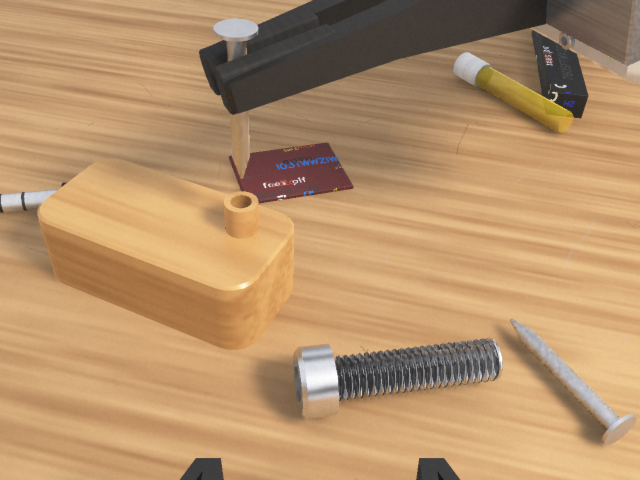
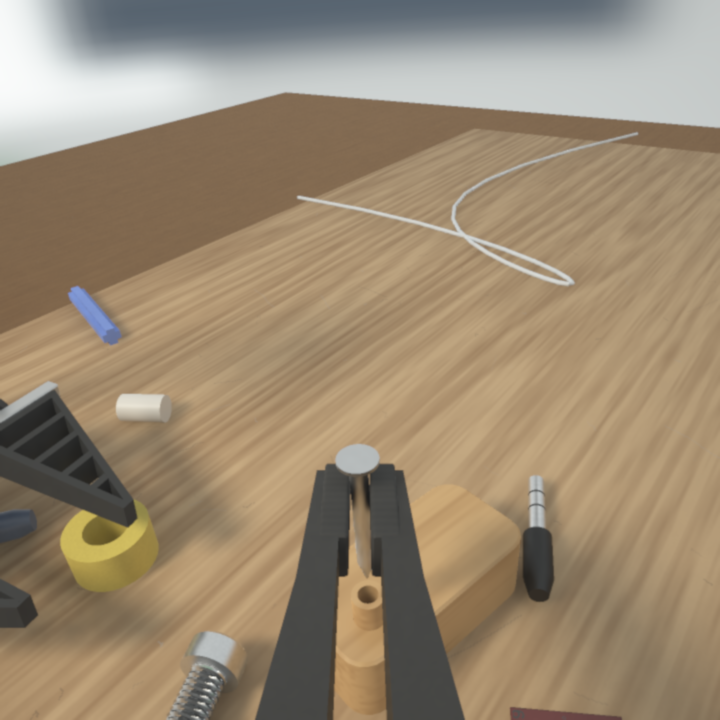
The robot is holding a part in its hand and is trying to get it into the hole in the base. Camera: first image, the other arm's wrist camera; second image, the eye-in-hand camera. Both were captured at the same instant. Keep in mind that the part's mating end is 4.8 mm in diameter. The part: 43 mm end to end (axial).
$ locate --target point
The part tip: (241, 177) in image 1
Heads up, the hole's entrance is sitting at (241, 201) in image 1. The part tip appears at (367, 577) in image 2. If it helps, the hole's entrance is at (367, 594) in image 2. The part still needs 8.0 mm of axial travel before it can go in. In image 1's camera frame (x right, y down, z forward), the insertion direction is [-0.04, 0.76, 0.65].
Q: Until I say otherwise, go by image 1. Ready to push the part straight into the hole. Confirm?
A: Yes. It's lined up and straight, so push it straight in.
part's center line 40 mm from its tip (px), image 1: (236, 41)
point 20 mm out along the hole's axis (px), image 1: (238, 141)
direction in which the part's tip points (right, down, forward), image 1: [-0.04, 0.76, 0.65]
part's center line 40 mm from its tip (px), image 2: (358, 468)
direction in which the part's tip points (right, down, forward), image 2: [0.06, 0.84, 0.54]
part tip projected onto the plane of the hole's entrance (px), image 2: (368, 596)
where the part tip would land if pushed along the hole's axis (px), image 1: (242, 200)
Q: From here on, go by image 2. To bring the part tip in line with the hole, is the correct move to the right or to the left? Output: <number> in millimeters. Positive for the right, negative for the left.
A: -0.2
